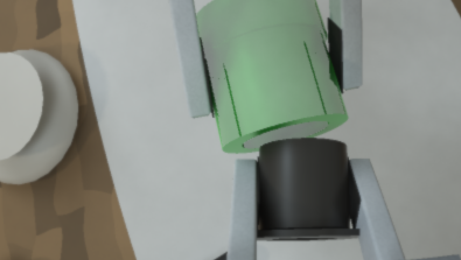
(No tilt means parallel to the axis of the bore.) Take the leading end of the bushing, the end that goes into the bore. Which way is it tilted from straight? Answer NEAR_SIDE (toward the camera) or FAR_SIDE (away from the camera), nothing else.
FAR_SIDE

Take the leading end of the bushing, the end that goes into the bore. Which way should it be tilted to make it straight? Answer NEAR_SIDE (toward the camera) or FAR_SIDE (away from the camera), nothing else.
NEAR_SIDE

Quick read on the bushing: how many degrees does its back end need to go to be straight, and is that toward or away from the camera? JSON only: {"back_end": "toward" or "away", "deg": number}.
{"back_end": "away", "deg": 6}

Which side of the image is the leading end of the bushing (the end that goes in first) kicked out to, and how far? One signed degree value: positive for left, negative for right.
-14°

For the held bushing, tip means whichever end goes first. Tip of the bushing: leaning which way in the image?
Right

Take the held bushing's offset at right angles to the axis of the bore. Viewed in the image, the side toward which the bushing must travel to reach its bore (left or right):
Left
